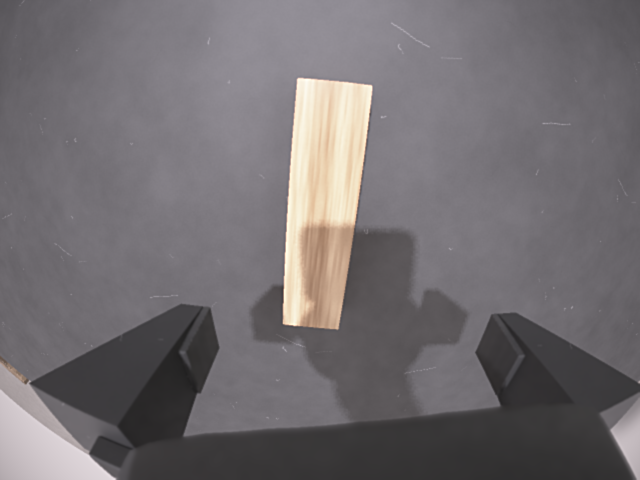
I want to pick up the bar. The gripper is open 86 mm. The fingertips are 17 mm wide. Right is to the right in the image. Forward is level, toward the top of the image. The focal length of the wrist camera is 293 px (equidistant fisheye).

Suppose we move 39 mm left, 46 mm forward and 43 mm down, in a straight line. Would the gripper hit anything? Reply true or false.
false
